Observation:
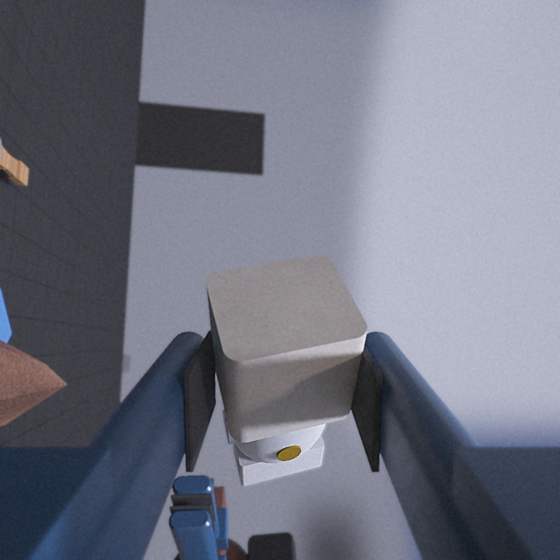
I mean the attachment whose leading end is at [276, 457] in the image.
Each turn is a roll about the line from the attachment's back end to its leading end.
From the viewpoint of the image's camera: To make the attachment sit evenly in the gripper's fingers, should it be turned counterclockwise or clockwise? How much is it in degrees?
15.9 degrees clockwise

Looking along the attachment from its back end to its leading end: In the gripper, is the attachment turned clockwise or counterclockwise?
counterclockwise

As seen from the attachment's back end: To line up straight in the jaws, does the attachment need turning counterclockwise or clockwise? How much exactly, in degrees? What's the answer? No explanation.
15.9 degrees clockwise

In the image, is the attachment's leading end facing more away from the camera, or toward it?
away
